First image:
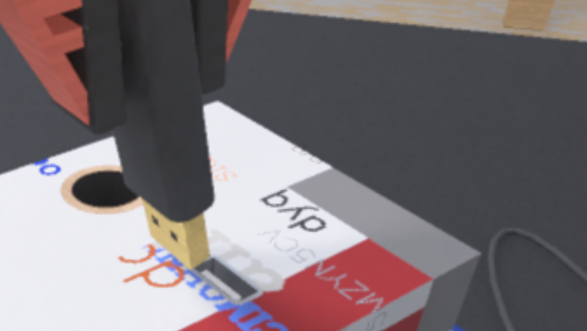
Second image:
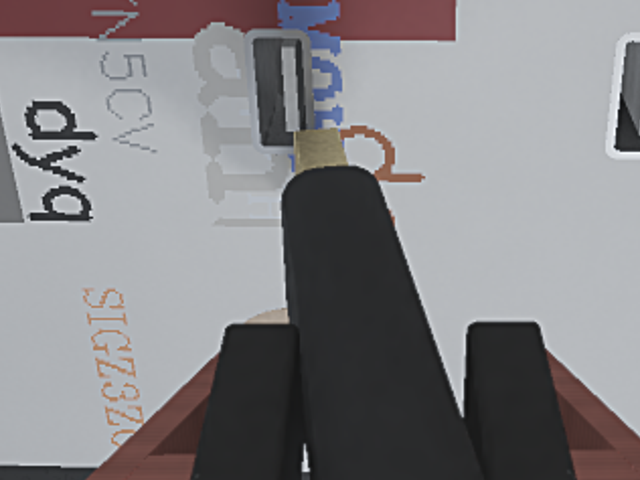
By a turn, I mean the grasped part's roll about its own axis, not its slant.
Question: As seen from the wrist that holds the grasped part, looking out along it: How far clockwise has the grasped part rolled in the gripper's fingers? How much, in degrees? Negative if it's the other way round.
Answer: 0
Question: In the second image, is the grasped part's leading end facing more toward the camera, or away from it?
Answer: away
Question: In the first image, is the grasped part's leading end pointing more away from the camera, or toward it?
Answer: away
